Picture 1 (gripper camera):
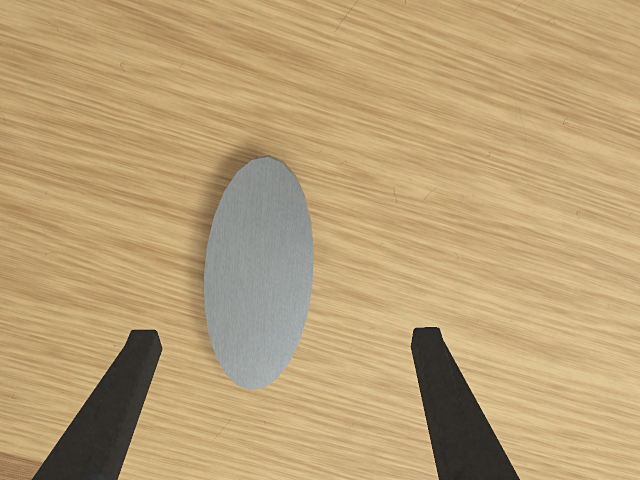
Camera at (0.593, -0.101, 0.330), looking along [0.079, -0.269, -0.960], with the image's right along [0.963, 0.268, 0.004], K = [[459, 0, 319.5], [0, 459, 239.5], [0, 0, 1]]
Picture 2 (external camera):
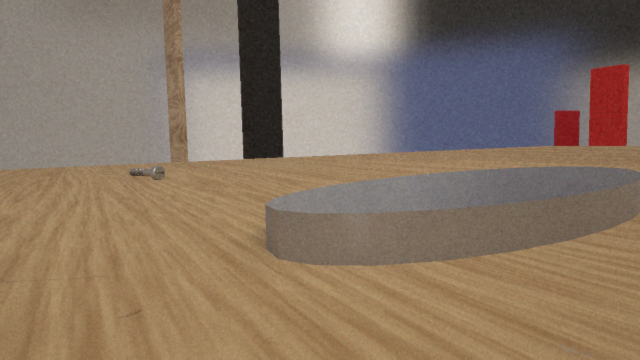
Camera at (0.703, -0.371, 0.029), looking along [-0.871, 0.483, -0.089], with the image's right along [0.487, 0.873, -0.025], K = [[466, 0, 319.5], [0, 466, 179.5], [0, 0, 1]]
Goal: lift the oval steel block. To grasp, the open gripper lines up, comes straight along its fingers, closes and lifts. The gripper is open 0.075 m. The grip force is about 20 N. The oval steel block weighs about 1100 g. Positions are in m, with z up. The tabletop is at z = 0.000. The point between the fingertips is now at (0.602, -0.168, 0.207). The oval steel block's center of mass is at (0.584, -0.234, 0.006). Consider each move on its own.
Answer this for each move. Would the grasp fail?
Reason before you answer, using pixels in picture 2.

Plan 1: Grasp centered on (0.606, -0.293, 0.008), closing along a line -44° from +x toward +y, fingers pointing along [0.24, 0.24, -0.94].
Open fingertips: (380, 252) and (410, 199)
Their height above the table: 0.008 m
Way in: a finger hits the oval steel block at (393, 186).
Answer: Yes

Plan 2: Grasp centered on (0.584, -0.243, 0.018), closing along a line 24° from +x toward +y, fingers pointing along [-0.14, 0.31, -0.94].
Open fingertips: (380, 163) and (594, 167)
Their height above the table: 0.018 m
Way in: clear.
Between the pads: nothing. They close 0.006 m short of it.
Answer: Yes
